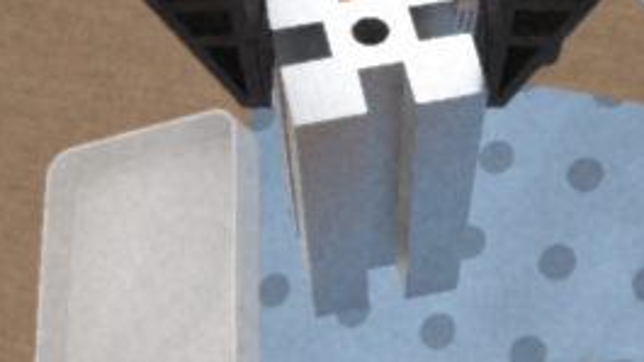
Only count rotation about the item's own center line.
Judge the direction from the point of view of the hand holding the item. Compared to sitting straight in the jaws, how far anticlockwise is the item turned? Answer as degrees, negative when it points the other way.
13
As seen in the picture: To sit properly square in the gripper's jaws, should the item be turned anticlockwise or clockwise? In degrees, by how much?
13° clockwise
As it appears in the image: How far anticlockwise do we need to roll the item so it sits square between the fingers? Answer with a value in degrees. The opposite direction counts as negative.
-13
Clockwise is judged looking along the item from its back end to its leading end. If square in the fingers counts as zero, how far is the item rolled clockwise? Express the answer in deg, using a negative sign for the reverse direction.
-13
